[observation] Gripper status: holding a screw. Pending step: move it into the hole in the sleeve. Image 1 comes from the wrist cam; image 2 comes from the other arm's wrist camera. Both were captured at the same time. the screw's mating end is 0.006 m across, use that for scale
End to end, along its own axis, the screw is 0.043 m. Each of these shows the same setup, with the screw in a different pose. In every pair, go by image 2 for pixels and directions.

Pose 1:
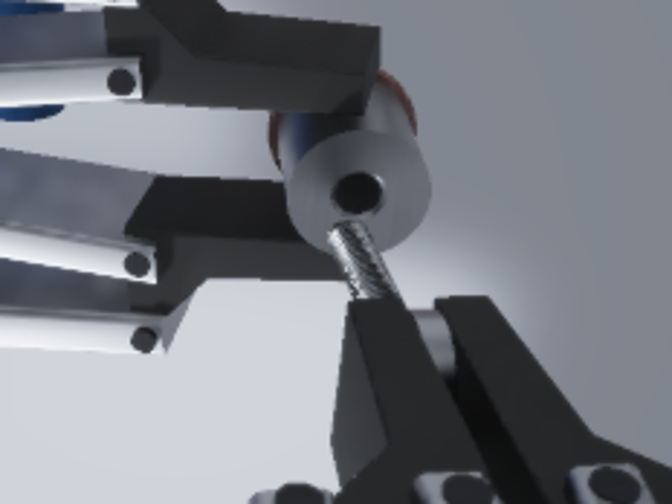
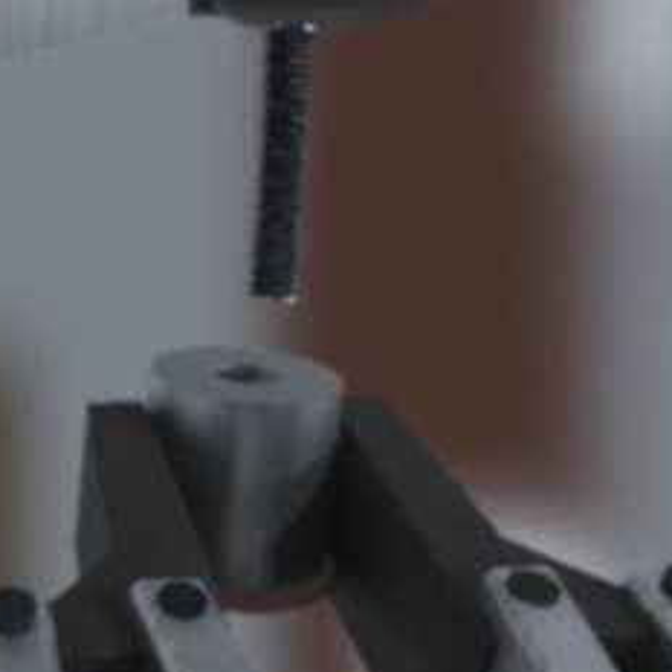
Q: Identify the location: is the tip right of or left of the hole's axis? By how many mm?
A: Right, 2.1 mm
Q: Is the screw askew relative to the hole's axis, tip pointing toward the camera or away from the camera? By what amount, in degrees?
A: Toward, 7°
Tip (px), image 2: (272, 299)

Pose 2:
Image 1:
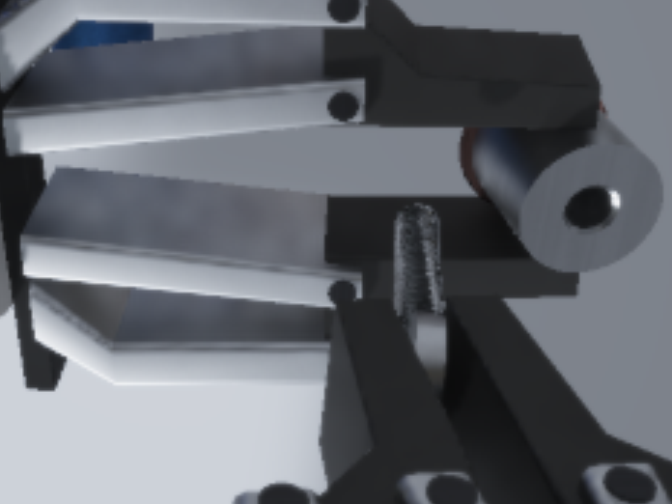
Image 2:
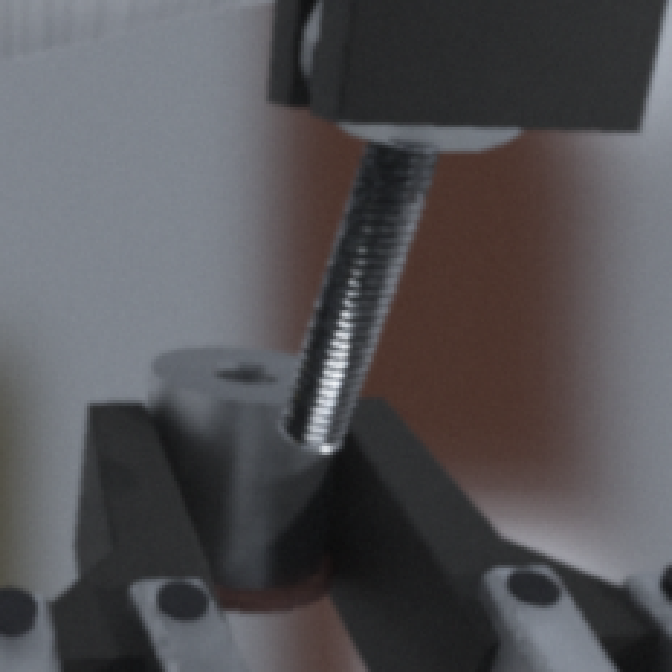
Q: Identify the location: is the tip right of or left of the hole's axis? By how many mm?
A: Right, 6.9 mm
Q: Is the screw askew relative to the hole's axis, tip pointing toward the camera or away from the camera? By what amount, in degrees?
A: Away, 13°
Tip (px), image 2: (309, 434)

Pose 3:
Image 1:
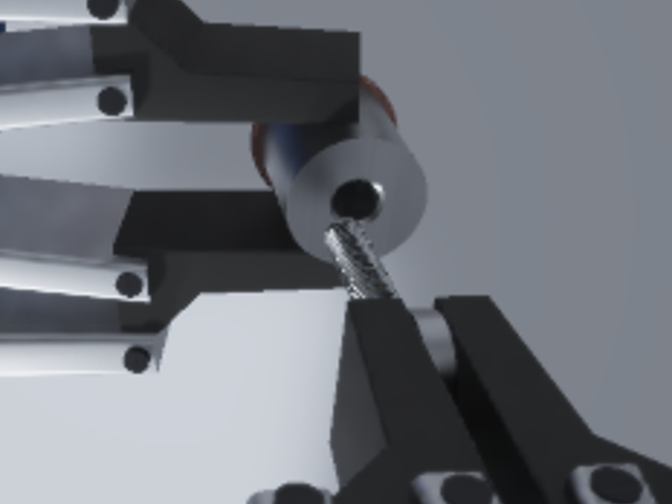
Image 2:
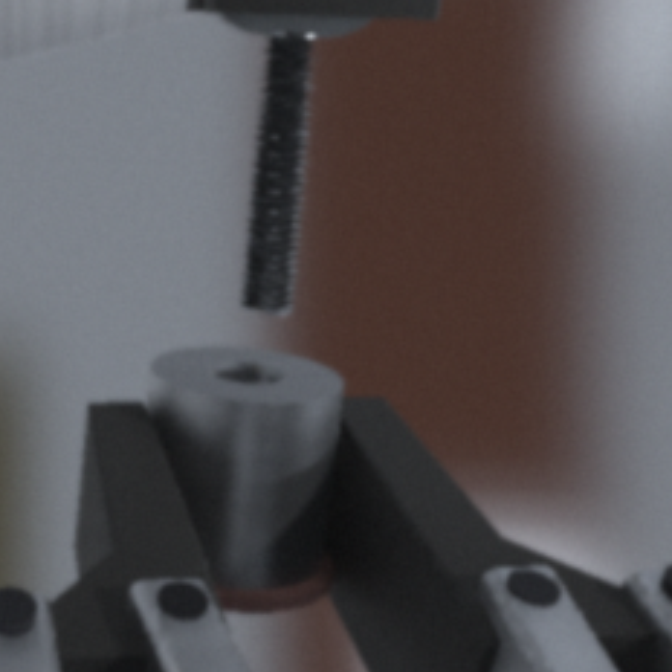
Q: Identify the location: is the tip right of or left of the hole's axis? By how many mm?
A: Right, 1.5 mm
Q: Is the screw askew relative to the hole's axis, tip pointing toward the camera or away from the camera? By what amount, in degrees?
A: Toward, 1°
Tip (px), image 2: (265, 309)

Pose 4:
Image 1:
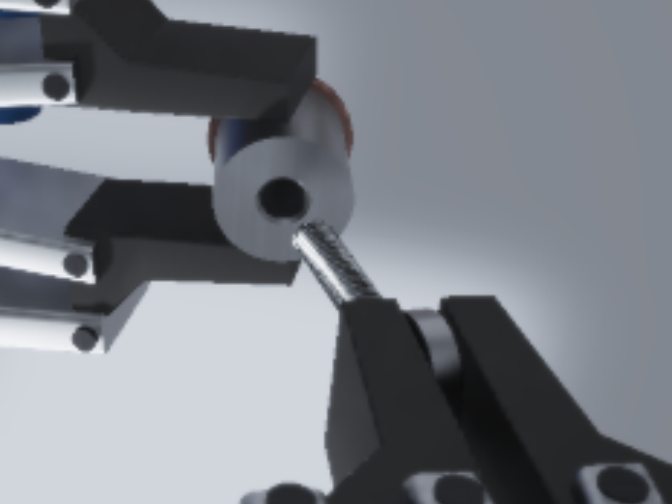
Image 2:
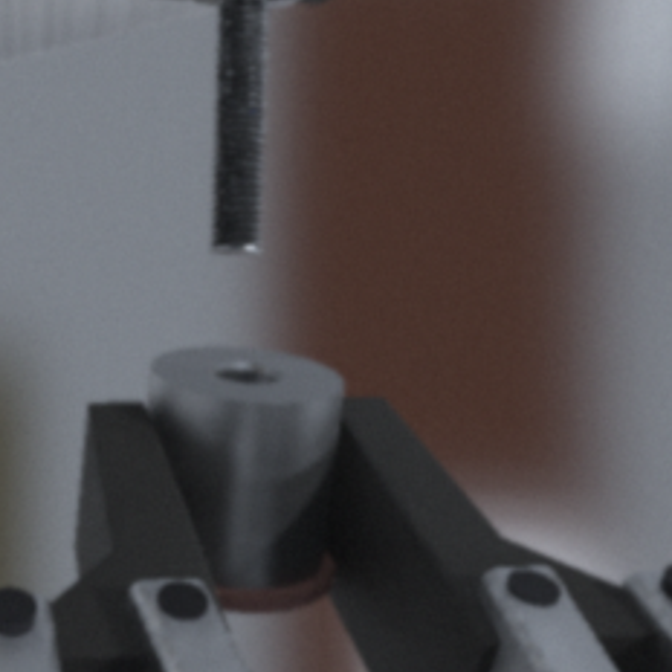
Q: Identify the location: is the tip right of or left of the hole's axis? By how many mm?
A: Left, 2.3 mm
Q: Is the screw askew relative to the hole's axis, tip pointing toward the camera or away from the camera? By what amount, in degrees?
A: Toward, 17°
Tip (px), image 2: (235, 252)

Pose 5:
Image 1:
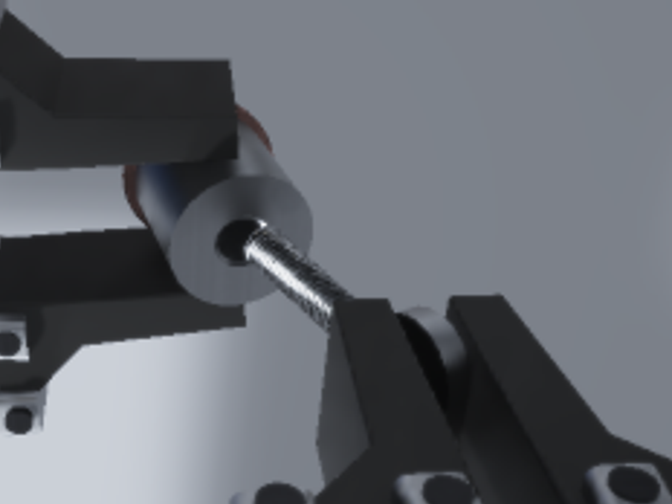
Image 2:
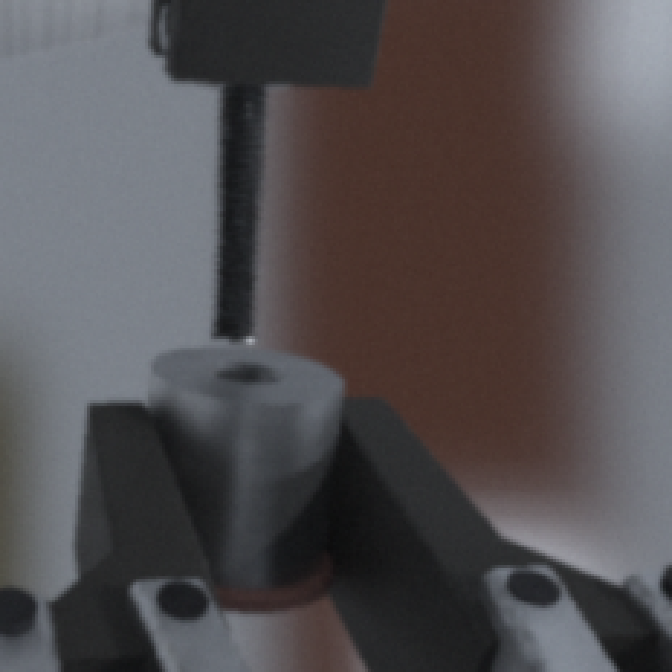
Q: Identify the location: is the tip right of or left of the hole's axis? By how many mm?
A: Left, 1.7 mm
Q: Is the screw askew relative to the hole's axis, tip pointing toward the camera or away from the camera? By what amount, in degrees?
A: Toward, 12°
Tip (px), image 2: (233, 341)

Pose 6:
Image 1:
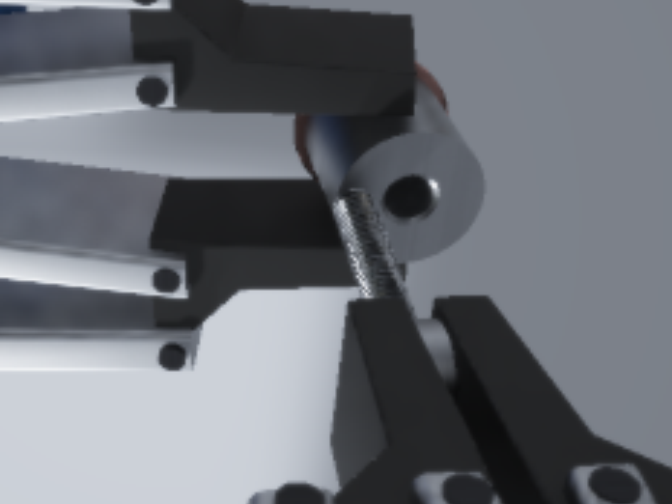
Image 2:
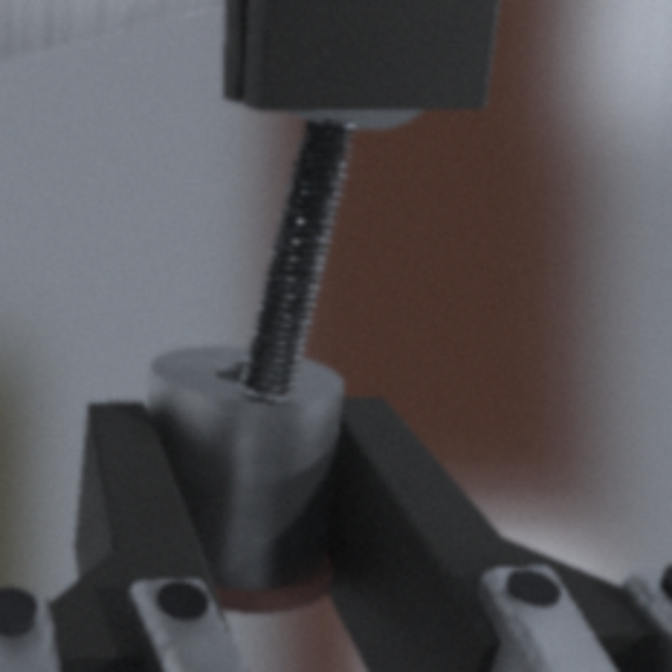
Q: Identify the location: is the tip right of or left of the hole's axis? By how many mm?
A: Right, 2.3 mm
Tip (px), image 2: (265, 391)
